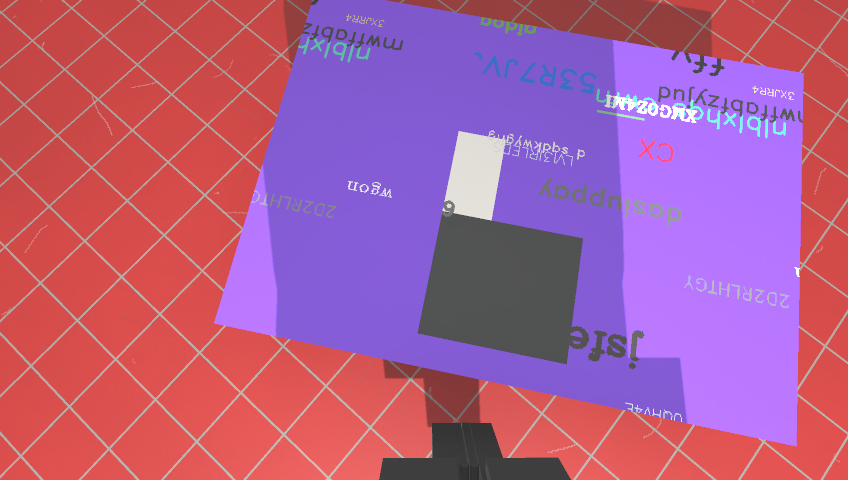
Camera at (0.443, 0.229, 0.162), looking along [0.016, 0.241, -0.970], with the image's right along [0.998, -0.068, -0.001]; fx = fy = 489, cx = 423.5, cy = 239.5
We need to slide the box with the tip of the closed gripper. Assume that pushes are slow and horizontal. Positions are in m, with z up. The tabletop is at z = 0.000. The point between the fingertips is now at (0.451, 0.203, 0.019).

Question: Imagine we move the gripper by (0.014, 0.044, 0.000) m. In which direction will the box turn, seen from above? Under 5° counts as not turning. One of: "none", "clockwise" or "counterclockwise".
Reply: none
